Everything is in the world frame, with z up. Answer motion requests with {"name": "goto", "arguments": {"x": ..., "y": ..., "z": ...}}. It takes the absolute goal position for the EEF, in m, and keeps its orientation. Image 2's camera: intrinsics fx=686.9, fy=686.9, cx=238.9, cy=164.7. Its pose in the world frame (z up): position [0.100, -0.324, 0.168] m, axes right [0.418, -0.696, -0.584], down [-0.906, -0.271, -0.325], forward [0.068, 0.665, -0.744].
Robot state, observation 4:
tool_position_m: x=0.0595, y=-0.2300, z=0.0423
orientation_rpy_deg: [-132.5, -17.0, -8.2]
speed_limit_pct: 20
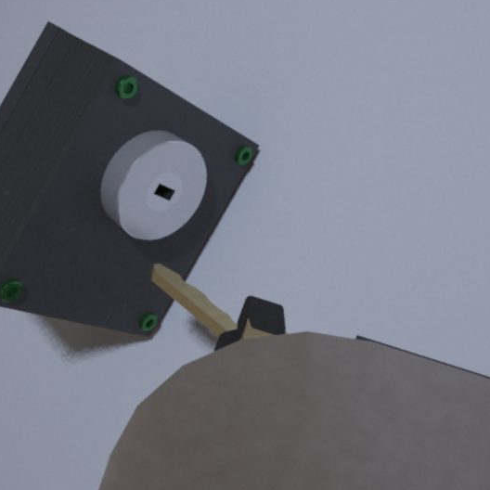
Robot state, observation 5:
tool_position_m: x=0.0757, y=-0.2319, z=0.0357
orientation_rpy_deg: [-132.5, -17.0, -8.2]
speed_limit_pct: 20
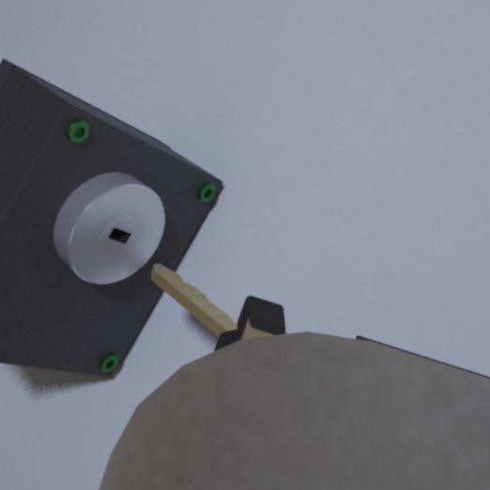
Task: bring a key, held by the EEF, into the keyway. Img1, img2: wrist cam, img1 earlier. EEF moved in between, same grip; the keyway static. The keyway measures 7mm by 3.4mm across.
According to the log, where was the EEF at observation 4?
x=0.0595, y=-0.2300, z=0.0423
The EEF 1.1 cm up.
{"name": "goto", "arguments": {"x": 0.0757, "y": -0.2319, "z": 0.0467}}
